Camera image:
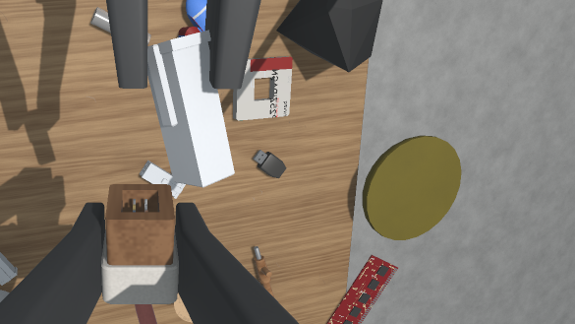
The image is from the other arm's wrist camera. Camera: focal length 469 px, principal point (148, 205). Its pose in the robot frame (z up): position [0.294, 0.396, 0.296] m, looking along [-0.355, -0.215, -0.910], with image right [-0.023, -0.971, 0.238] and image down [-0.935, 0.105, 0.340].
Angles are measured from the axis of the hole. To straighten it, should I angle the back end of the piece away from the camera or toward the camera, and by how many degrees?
Toward the camera, 10 degrees
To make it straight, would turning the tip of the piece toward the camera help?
No
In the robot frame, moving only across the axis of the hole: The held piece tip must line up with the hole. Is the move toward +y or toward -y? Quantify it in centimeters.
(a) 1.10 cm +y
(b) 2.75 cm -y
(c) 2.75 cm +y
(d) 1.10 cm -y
a
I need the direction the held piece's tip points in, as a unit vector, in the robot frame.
[-0.97, -0.21, 0.11]
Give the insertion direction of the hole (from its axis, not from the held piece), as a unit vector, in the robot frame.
[-0.99, 0.00, -0.14]
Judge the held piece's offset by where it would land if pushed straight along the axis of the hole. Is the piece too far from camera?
No
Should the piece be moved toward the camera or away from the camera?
away from the camera
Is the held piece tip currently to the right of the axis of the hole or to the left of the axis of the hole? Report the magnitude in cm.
1.44 cm right
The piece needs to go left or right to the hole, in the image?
Left
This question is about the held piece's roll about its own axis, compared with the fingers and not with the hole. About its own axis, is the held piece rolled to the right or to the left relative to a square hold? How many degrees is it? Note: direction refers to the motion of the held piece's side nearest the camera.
29° right
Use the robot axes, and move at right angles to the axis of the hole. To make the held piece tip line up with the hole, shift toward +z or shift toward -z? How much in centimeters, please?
1.32 cm -z
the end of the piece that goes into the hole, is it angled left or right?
right
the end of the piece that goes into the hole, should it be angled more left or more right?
left
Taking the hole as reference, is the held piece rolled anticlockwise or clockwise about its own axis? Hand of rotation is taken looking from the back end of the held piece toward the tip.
Anticlockwise
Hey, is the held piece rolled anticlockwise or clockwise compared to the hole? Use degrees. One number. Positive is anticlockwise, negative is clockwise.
31
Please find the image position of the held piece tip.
(203, 178)
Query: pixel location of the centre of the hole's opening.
(140, 200)
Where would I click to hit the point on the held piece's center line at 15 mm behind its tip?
(188, 110)
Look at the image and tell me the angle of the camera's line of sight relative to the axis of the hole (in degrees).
62
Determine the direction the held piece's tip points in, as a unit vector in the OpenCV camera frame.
[0.25, 0.92, 0.29]
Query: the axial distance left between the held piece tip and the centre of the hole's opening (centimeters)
1.10
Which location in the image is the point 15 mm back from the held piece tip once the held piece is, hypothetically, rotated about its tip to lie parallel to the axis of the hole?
(208, 111)
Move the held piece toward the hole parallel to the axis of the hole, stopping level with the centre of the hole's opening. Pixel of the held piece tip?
(200, 222)
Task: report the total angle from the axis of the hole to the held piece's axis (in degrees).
18
